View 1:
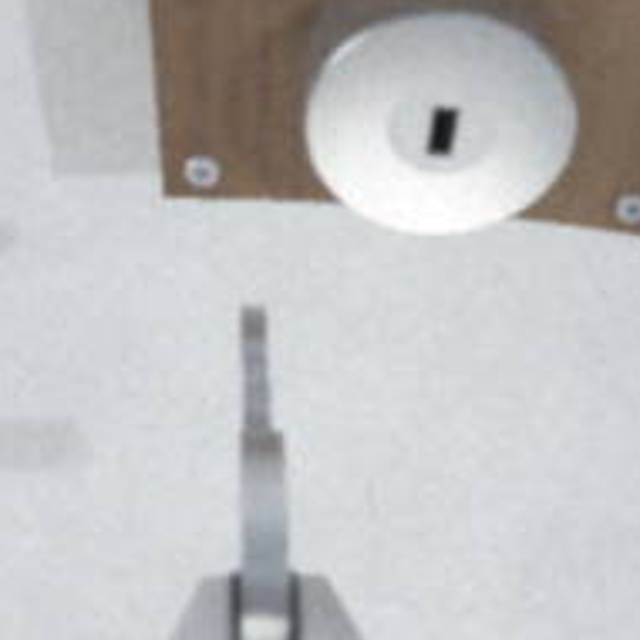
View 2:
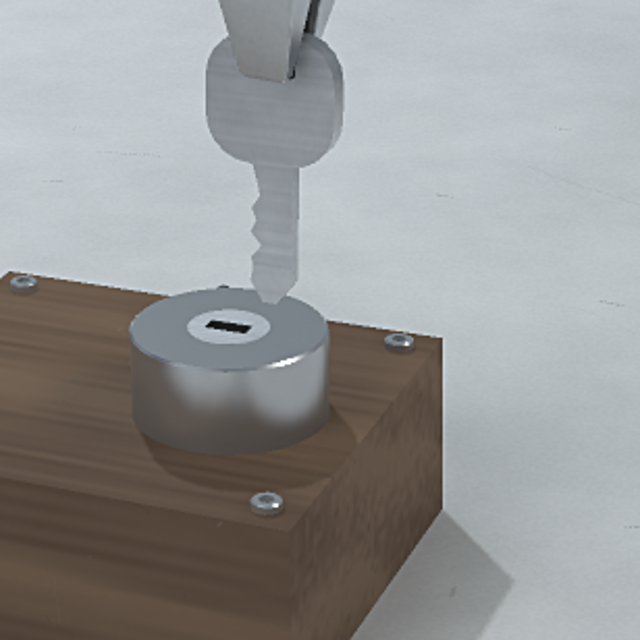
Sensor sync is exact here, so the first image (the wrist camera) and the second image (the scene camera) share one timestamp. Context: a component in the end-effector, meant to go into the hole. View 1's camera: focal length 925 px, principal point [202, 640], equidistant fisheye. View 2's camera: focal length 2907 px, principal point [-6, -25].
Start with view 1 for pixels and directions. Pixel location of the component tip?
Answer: [252, 311]

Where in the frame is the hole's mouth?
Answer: [442, 131]

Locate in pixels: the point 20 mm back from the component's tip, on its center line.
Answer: [258, 457]

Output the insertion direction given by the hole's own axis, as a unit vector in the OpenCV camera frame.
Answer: [0.06, -0.90, 0.43]

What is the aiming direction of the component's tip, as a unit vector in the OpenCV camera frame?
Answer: [0.00, -0.90, 0.43]

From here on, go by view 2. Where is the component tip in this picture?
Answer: [273, 299]

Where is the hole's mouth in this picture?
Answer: [228, 327]

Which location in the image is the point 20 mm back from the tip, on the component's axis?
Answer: [273, 166]

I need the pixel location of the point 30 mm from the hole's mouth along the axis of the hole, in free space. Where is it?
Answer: [224, 141]

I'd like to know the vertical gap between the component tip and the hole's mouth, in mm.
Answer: 15.3

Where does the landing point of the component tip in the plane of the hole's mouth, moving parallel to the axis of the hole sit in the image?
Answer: [274, 397]

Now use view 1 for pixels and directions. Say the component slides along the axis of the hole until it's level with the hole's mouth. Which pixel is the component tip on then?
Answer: [254, 225]

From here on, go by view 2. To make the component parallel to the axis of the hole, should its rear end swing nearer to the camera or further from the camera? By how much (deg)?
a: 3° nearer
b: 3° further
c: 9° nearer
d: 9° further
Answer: a

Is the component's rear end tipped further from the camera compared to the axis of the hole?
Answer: yes

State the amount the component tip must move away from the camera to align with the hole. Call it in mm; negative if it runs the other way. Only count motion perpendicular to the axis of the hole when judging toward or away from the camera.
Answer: 24.5

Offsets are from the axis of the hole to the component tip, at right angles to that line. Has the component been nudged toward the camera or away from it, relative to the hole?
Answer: Toward it

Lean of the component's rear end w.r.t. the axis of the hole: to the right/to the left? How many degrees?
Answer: 1° right

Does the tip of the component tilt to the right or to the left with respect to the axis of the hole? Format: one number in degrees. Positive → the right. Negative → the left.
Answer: -1
